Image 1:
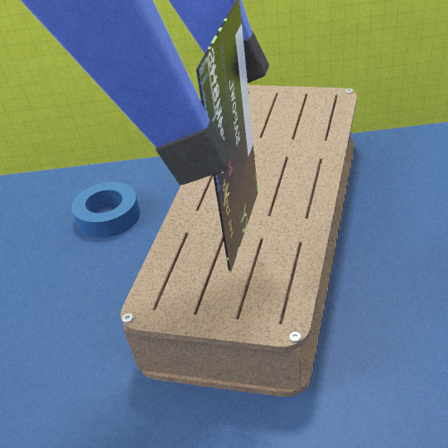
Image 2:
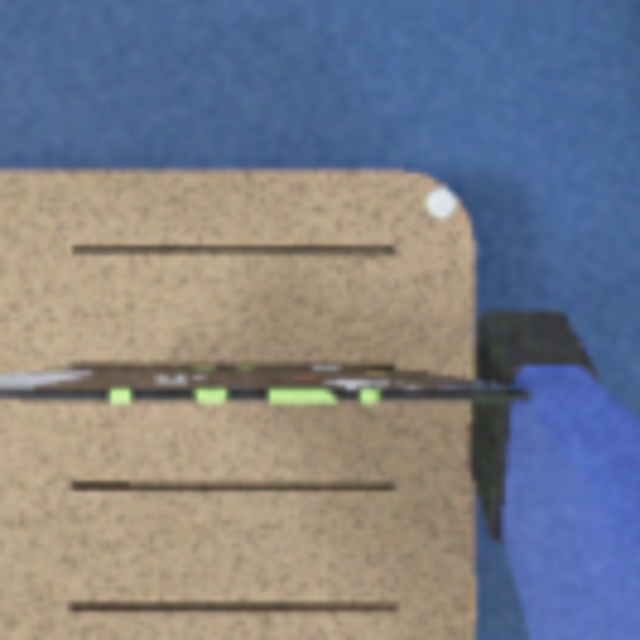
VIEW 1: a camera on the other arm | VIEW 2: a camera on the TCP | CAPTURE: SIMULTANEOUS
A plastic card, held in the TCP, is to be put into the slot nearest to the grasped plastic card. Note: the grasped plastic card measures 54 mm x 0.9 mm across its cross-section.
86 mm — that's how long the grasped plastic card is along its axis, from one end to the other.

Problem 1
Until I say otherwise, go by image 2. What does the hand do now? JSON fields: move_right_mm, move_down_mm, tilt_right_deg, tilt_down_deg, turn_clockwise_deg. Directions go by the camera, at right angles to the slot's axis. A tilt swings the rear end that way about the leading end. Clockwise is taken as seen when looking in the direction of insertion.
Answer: {"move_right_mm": 0.0, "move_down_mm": -0.2, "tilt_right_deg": 0, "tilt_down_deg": 0, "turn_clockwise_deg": 0}
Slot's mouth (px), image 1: (250, 276)
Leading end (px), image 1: (244, 230)
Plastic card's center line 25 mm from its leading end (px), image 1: (238, 183)
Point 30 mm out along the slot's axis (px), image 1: (244, 227)
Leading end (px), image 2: (231, 372)
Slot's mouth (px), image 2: (233, 367)
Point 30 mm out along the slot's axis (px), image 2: (231, 371)
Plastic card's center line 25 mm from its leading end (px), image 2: (228, 376)
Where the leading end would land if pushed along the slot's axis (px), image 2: (233, 368)
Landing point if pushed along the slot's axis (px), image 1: (249, 276)
